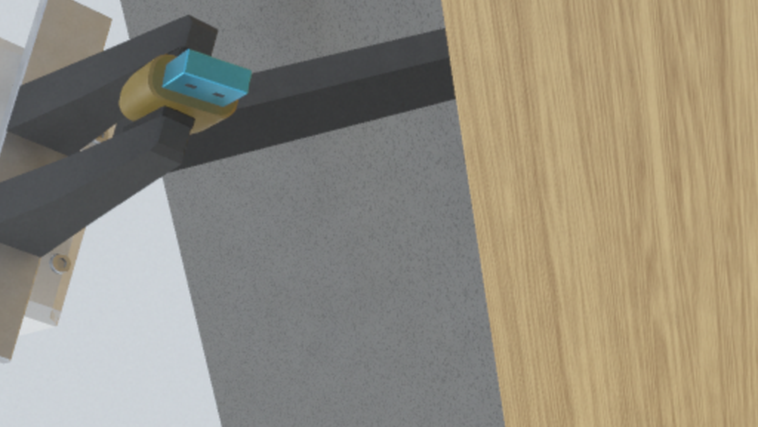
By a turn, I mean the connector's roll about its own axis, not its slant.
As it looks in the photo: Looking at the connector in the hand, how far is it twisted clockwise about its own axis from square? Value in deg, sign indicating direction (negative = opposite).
-5
